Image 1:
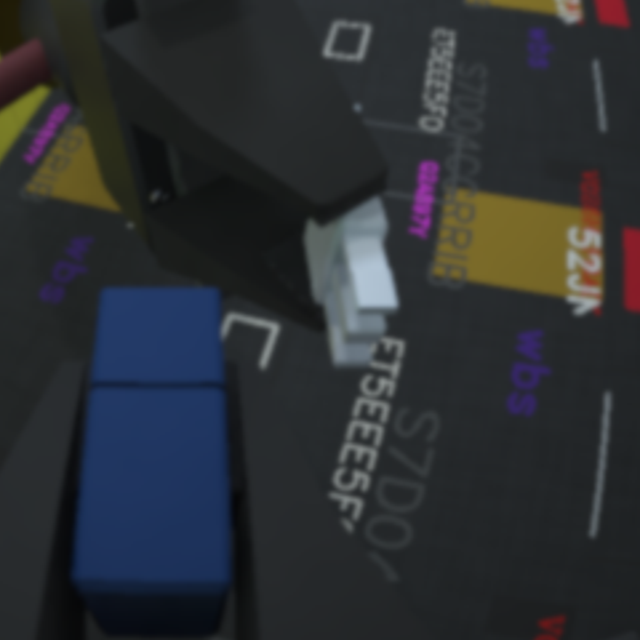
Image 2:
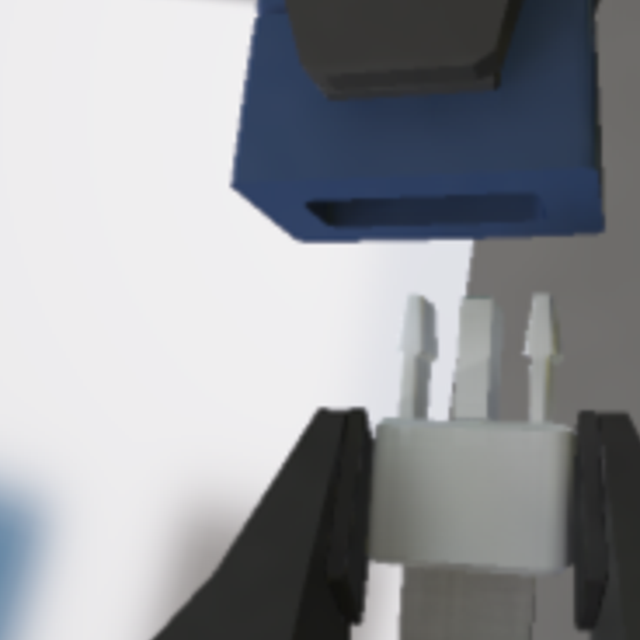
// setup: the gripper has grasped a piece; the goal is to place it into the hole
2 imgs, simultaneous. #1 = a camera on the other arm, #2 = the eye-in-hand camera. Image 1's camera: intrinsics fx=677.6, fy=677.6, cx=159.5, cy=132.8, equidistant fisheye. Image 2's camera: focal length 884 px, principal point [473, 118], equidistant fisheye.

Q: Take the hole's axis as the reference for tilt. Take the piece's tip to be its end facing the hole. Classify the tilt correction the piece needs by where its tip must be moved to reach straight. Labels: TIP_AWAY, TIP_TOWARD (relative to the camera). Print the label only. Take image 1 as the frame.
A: TIP_TOWARD
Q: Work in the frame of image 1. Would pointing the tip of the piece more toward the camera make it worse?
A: No
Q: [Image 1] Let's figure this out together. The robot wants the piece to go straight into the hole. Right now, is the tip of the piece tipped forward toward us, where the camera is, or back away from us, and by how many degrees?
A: Back away from us, 2 degrees.
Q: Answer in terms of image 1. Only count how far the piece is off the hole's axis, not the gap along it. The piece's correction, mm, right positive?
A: -35 mm
